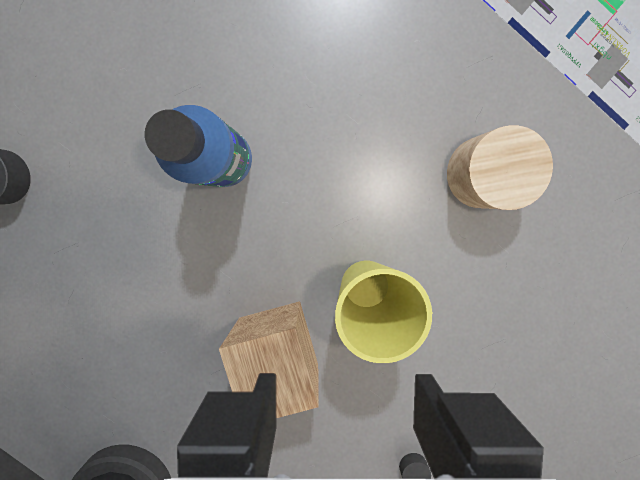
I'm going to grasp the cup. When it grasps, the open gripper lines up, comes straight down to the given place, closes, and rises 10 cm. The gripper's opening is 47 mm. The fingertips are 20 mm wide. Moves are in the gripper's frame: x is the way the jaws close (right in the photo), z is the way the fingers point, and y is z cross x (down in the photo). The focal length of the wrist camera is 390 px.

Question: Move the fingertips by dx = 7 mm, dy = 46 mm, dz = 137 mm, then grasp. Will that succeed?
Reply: No.

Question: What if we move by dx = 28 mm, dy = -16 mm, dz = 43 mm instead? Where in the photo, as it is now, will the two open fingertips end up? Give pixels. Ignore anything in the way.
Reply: (349, 317) and (453, 317)

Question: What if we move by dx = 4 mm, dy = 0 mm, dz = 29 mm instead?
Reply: (294, 363) and (406, 364)

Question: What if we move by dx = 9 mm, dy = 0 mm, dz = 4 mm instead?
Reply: (302, 394) and (434, 394)

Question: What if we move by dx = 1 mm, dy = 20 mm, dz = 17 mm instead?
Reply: (285, 426) and (404, 426)
